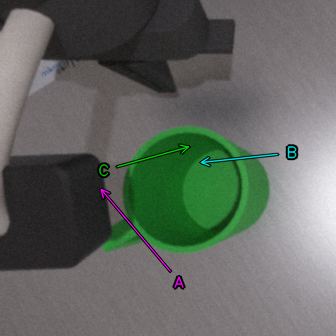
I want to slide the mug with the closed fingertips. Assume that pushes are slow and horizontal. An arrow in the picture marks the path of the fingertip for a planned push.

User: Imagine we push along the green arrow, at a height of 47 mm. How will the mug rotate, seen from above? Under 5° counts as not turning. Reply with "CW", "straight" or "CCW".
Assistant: CW
